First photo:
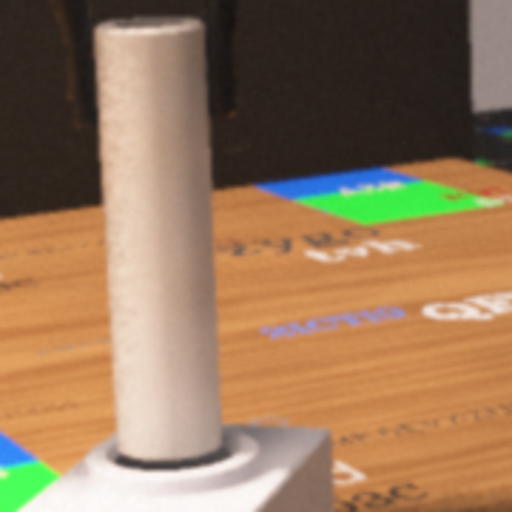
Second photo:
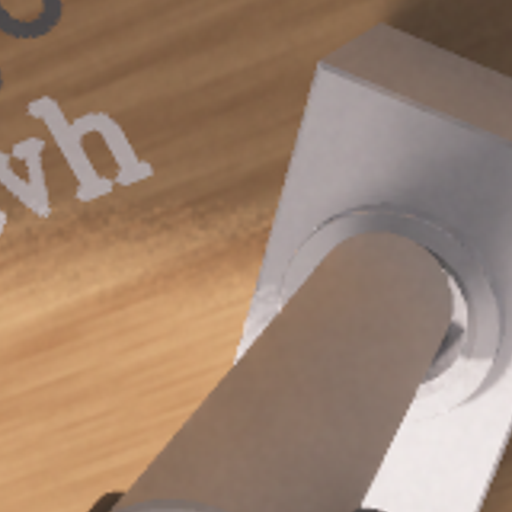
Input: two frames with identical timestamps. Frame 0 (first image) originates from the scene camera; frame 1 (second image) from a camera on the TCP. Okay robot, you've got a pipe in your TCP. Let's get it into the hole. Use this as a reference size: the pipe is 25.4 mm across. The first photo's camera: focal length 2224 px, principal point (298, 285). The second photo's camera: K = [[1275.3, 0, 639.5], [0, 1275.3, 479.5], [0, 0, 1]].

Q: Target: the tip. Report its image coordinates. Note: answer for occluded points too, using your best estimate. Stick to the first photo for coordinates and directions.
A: (170, 443)

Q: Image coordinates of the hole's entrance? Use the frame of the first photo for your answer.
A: (172, 451)

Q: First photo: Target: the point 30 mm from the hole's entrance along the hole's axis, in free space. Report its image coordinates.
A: (165, 330)

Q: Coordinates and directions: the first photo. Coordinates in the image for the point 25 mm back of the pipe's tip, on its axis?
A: (165, 343)

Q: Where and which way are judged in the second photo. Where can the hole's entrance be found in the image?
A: (389, 321)

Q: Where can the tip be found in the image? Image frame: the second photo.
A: (384, 299)

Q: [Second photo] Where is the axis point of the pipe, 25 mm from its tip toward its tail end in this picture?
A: (351, 349)

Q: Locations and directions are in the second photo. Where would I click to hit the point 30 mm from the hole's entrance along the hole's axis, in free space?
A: (348, 384)

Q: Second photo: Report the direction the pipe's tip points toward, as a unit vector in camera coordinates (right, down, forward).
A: [0.04, -0.46, 0.89]

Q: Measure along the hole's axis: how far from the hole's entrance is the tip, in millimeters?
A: 0.5 mm

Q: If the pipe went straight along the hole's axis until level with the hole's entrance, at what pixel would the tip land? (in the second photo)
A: (384, 298)

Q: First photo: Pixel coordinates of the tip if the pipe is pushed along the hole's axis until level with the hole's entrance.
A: (170, 445)

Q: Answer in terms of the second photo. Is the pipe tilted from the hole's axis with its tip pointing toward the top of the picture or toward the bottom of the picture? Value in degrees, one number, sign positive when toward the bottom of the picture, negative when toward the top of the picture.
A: 0

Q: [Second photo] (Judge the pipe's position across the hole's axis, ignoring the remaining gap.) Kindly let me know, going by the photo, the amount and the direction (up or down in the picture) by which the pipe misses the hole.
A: Up, 4.4 mm

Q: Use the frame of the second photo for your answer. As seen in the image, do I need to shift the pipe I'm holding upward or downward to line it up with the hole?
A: downward

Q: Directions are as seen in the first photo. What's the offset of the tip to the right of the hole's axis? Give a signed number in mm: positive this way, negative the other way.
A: -0.6

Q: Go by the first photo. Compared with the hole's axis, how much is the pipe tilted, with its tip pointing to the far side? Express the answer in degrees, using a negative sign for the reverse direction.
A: 0
